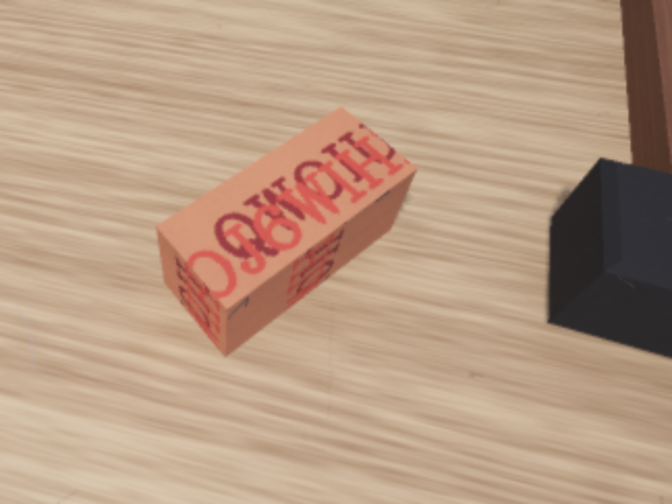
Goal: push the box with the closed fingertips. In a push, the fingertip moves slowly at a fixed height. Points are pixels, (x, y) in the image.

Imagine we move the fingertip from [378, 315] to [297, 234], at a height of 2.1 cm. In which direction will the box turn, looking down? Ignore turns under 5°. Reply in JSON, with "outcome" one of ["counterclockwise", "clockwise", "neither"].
{"outcome": "neither"}
